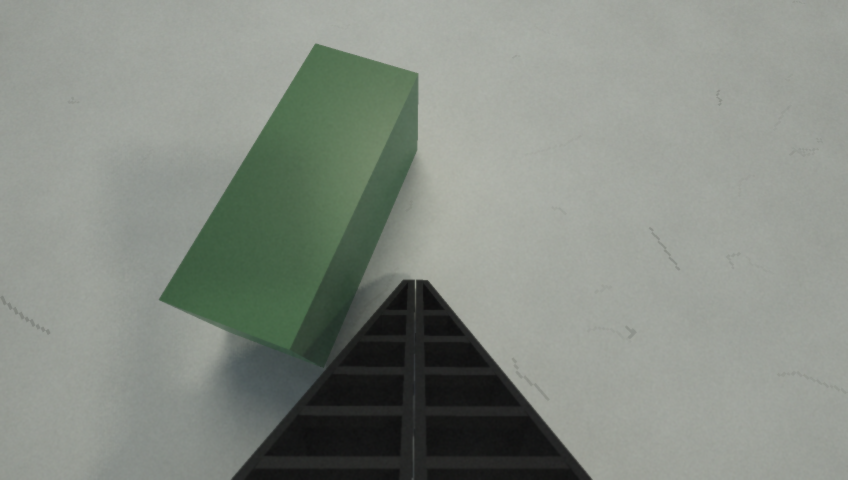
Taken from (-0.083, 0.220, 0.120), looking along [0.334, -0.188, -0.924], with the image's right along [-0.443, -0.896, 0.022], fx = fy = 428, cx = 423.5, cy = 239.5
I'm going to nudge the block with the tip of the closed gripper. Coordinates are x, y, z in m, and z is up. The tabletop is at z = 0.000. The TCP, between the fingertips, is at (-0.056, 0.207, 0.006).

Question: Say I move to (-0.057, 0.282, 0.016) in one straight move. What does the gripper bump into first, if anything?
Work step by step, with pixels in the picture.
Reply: Path of the gripper's tip: (415, 297) to (105, 437)
Height above the table: 0.006 m to 0.016 m
After 0.016 m, a finger hits the block at (297, 354).
Answer: The block
